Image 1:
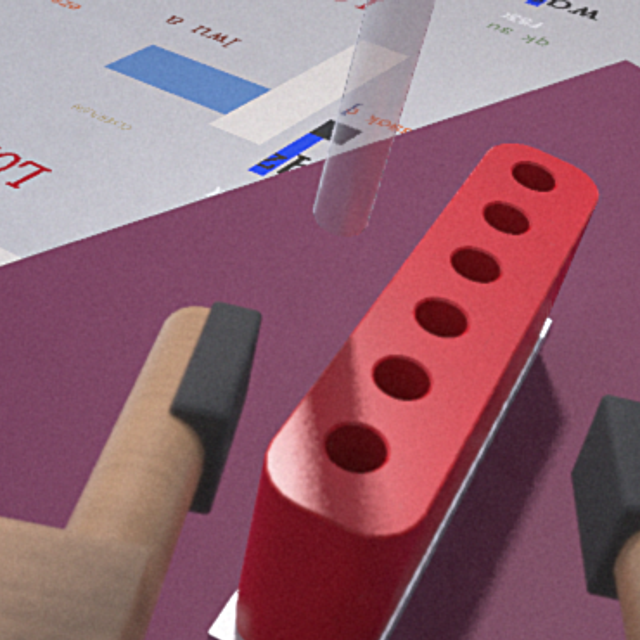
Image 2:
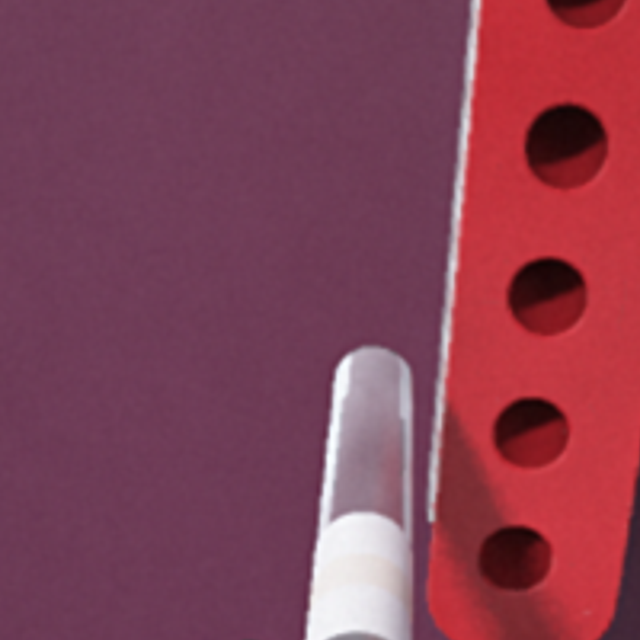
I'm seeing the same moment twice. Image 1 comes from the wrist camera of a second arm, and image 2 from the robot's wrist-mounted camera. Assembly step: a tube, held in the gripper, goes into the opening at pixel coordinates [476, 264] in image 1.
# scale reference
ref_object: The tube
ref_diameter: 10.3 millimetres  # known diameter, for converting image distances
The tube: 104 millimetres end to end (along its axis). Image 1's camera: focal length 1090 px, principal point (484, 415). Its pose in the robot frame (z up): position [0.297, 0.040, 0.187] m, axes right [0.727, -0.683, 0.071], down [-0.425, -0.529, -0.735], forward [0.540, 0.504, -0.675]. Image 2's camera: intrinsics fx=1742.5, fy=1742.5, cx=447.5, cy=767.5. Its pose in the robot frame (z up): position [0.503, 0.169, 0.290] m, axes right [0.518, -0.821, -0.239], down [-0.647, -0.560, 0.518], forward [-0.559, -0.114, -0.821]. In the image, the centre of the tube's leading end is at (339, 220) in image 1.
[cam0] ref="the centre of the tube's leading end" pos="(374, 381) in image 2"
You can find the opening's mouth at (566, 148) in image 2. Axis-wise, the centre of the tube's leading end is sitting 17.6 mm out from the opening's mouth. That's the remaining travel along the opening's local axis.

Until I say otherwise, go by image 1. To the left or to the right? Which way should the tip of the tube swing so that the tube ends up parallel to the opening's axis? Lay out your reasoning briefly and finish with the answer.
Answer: Tip at (339, 220)
30 mm back along its center line: (378, 81)
If it were straight, that would be at (371, 78)
The difference has a component of 7.9 px to the right
At about 6.11 px/mm, that's 7.9 / 6.11 = 1.3 mm
Its rear end leans asin(1.3 / 30) = 2° that way, so its tip points to the left
=> Right
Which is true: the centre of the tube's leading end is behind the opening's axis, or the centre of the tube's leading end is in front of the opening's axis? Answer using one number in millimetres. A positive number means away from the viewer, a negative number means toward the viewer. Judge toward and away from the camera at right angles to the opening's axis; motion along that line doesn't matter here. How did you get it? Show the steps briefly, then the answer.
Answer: Image 1: tip at (339, 220), opening at (476, 264)
Image 2: tip at (374, 381), opening at (566, 148)
Let g be the gap along the axis, d the offset away from image 1's camera, and s the offset to the right in image 1
s ≈ -28.4 mm
In image 1 it looks -0.8 mm out along the axis: 0.79 g + 0.61 d + 0.05 s = -0.8
In image 2 it looks 25.4 mm out along the axis: 0.24 g - 0.97 d + 0.01 s = 25.4
Solving: g = 17.8 mm, d = -22.1 mm
=> -22.1
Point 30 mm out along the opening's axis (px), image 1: (517, 147)
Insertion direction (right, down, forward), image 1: [-0.27, 0.66, 0.70]
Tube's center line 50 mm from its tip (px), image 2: (364, 549)
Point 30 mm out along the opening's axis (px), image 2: (573, 212)
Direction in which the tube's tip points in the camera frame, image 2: [-0.01, -0.55, 0.84]
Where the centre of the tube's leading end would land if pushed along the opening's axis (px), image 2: (382, 336)
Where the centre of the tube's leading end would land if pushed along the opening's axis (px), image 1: (323, 290)
